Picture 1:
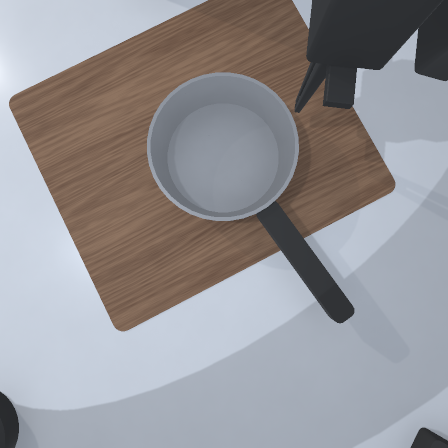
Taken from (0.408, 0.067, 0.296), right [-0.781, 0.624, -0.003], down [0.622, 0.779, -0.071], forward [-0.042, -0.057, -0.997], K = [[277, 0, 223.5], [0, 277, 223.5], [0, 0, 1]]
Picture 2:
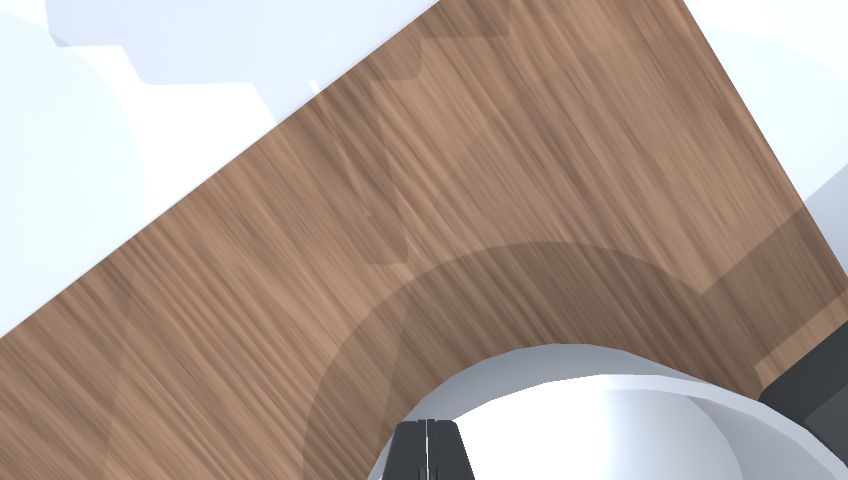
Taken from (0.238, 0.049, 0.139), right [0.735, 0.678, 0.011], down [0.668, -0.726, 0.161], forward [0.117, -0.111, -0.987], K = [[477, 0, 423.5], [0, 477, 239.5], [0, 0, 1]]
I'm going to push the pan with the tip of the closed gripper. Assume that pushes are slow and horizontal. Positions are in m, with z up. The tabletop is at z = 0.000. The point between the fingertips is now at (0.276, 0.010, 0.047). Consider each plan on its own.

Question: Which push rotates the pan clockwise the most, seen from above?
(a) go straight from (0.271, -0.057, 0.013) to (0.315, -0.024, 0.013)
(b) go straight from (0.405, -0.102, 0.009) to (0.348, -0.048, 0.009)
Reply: (b)

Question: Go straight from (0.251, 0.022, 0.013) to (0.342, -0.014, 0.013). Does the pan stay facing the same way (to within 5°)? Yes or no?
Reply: No

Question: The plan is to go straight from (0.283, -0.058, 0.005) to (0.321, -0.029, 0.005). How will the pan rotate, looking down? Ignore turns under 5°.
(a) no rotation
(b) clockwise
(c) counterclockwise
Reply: a

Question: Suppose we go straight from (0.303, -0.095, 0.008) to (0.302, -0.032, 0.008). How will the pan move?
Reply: It slides, and turns clockwise by about 15° (seen from above).

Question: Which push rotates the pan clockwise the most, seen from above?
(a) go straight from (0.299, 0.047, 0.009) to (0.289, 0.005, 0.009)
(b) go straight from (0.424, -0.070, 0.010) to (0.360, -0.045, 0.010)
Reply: (b)

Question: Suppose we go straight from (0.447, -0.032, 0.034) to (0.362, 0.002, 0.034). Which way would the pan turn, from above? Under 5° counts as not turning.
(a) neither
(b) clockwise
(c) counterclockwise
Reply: a

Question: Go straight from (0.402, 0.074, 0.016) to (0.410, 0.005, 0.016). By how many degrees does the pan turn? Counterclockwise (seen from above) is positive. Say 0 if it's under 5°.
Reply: -28

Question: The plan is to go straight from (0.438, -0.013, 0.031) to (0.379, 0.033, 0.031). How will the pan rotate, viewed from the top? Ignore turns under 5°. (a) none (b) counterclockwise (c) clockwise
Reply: b

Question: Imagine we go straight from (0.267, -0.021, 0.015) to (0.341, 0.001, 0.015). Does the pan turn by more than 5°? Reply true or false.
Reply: false
